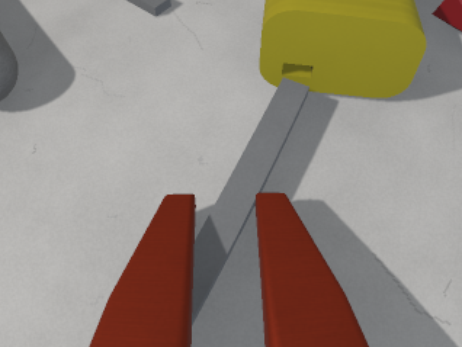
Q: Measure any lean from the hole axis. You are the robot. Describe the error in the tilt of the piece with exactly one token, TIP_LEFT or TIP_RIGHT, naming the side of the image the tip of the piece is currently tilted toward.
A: TIP_RIGHT

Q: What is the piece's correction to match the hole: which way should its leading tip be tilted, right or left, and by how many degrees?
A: Left, 19 degrees

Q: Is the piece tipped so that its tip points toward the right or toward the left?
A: Its tip points toward the right.

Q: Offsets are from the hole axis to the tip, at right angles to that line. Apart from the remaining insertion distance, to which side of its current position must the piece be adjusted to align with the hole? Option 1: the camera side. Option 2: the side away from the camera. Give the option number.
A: 1

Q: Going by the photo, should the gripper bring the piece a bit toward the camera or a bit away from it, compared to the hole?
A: A bit toward the camera, 3 mm.
